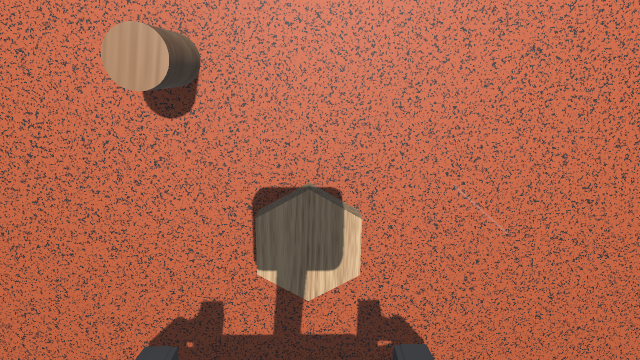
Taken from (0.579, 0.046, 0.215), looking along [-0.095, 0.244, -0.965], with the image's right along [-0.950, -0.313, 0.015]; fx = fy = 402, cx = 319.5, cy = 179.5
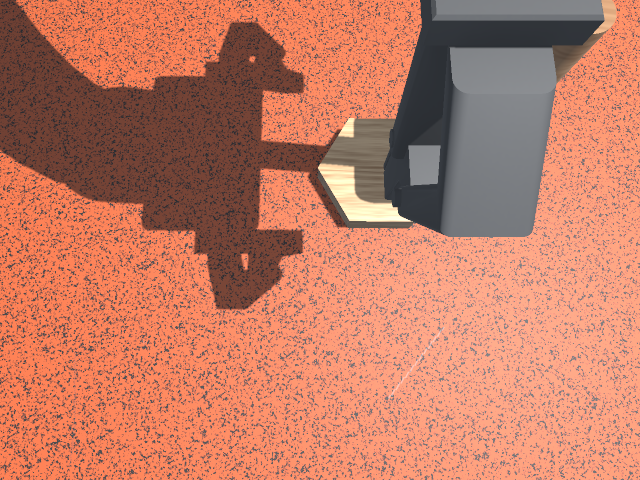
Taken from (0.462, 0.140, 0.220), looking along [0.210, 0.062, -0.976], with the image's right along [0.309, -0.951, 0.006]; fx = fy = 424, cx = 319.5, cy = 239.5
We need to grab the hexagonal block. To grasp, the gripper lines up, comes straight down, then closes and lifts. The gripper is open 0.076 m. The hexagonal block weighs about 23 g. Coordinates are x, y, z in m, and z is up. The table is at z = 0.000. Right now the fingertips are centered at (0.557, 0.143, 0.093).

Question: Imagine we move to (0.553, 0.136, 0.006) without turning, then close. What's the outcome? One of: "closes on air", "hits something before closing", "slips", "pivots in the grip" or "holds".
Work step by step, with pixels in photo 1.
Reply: Open fingertips: (239, 244) and (374, 244)
Their height above the table: 0.006 m
Way in: clear.
The fingers overlap it by 0.008 m from their tips.
Width at the pads: 0.056 m
Once gripped, the pads press on it head-on.
Weight: about 23 g
Center of mass: (308, 242), 0.002 m horizontally from the middle of where it's gripped
The pads can hold that.
Answer: holds
